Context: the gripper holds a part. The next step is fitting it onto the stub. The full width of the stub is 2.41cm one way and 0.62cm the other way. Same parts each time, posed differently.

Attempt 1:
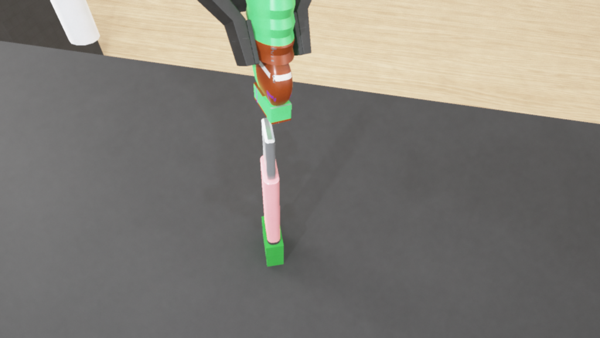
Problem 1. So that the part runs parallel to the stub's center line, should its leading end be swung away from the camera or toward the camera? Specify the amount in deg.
5 degrees away
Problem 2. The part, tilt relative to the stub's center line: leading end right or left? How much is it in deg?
0 degrees
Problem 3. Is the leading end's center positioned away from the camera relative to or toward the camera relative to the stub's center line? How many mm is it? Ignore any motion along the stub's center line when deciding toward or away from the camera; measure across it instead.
0.4 mm away
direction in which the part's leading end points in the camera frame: [-0.03, 0.73, 0.68]

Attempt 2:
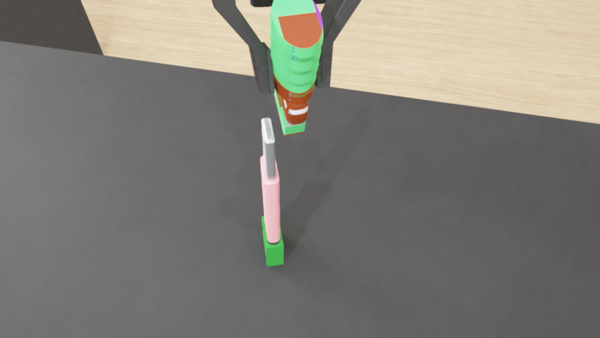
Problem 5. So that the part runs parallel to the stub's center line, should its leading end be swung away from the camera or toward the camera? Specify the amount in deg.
19 degrees toward
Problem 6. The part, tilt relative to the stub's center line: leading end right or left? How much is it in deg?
1 degree left
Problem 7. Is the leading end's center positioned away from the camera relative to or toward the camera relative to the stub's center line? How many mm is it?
1.9 mm away
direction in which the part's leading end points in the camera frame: [-0.08, 0.38, 0.92]

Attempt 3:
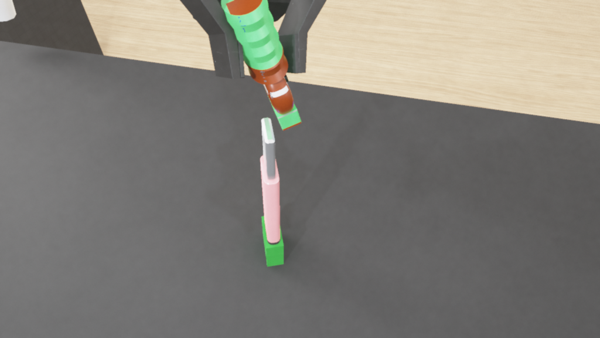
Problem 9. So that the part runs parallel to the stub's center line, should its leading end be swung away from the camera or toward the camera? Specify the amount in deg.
3 degrees toward
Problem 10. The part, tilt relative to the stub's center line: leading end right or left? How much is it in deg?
16 degrees right
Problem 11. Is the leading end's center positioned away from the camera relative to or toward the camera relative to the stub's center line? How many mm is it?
9.9 mm away
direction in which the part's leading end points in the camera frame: [0.24, 0.59, 0.77]

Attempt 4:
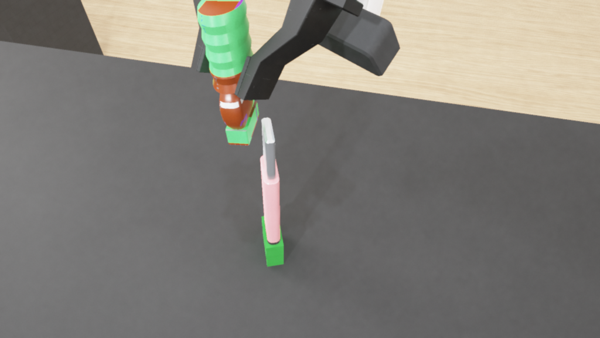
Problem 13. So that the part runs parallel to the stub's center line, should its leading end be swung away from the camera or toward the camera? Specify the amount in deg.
4 degrees away
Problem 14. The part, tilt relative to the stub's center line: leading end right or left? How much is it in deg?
4 degrees right
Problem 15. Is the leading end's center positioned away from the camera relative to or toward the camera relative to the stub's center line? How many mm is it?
1.1 mm toward
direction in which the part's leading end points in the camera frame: [0.03, 0.71, 0.70]

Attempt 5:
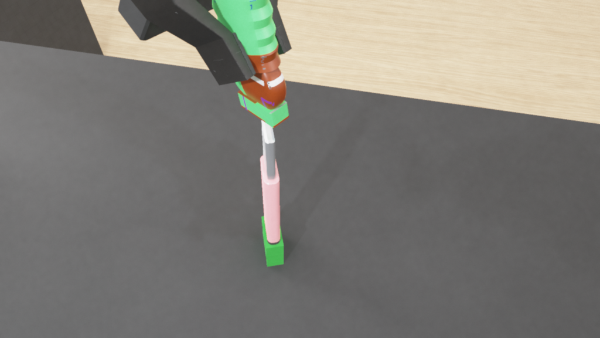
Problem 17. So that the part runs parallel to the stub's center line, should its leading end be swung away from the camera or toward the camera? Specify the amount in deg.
1 degree toward
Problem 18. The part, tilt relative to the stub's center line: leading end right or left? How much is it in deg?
7 degrees right
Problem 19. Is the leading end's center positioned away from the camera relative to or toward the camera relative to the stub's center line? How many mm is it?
2.3 mm toward
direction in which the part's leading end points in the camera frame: [0.09, 0.65, 0.76]

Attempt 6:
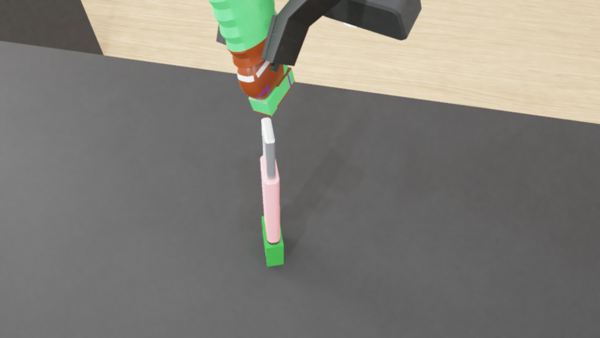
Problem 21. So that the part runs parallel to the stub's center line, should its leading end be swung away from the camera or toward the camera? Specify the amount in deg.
7 degrees toward
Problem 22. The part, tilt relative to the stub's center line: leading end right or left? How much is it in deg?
13 degrees right
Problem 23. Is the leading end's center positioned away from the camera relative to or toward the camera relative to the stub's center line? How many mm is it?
5.7 mm away
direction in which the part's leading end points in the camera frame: [0.18, 0.55, 0.81]

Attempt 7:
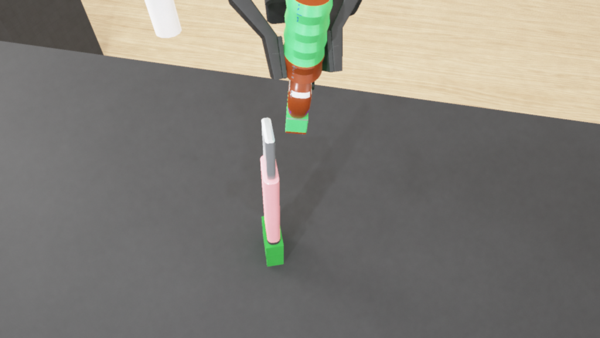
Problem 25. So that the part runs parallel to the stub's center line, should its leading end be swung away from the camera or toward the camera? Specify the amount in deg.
0 degrees
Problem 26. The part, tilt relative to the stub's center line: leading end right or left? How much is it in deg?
3 degrees left
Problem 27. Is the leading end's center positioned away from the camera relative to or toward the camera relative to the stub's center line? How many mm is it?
1.8 mm away
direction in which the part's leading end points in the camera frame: [-0.09, 0.67, 0.74]

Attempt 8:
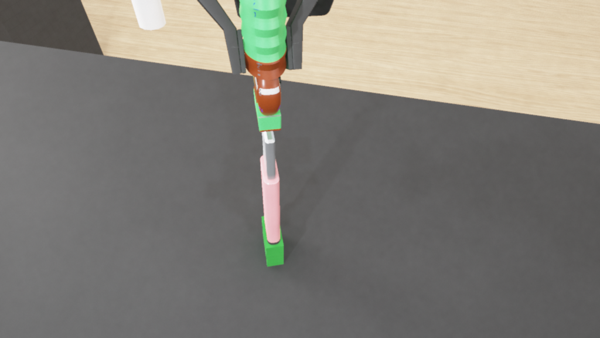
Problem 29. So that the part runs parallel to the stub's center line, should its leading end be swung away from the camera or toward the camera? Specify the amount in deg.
0 degrees
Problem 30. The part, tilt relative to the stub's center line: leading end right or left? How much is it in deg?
0 degrees
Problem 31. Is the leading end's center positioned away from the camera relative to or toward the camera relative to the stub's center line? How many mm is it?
0.0 mm
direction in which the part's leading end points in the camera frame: [-0.04, 0.67, 0.75]
